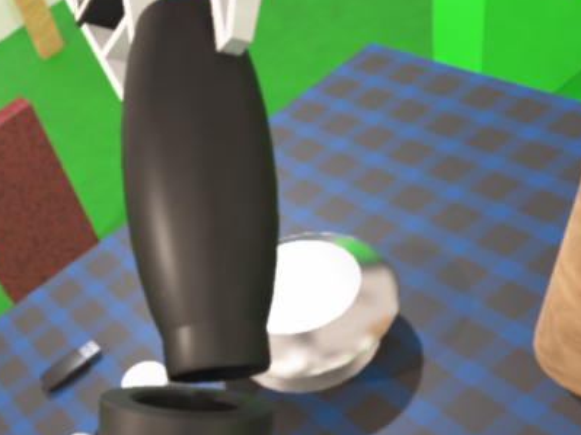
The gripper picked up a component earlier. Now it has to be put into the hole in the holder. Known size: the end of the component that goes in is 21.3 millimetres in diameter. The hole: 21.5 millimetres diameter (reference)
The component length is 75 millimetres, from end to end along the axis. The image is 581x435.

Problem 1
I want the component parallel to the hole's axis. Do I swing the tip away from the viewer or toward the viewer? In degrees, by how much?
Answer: 18 deg away
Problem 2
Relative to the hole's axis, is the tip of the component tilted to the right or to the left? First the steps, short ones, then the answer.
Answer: Tip at (218, 374)
50 mm back along its center line: (194, 137)
If it were straight, that would be at (239, 105)
The difference has a component of 43.7 px to the left
At about 5.14 px/mm, that's 43.7 / 5.14 = 8.5 mm
Its rear end leans asin(8.5 / 50) = 10° that way, so its tip points to the right
Answer: right
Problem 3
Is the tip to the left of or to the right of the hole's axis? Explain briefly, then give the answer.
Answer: Tip at (218, 374), hole at (187, 399)
Gap along the axis ≈ 5.5 mm
Pushed straight in, it lands at (216, 401)
Its miss has a component of 29.7 px to the right
Scale that way ≈ 4.99 px/mm
Offset = 29.7 / 4.99 = 6.0 mm
Answer: right
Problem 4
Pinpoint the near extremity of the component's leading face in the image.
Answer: (217, 366)
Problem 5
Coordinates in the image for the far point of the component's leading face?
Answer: (219, 382)
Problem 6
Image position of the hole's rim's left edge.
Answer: (134, 395)
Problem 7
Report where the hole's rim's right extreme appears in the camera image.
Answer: (240, 403)
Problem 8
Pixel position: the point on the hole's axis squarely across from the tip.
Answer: (188, 372)
